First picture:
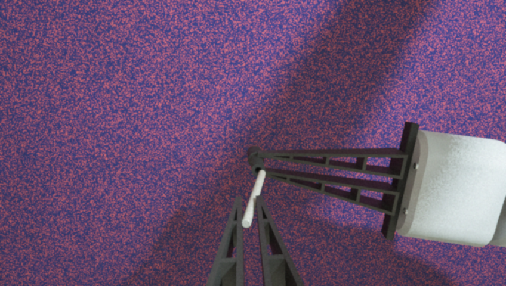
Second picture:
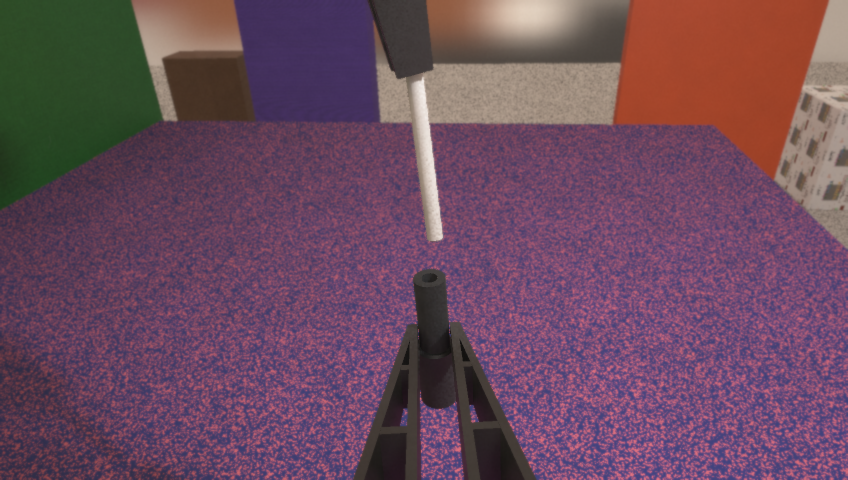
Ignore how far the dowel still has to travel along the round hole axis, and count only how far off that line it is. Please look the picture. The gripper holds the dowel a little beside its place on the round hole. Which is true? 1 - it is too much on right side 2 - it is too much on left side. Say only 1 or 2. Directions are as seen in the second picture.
1
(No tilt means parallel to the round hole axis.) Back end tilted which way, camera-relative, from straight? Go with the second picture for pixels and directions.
Away from the camera.
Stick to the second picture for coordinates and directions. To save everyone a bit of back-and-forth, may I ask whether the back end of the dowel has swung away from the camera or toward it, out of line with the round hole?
Away
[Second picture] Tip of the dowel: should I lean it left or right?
Left.
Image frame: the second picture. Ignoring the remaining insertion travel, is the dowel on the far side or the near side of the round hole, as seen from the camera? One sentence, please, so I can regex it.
It is on the near side.
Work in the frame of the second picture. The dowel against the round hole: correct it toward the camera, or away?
away
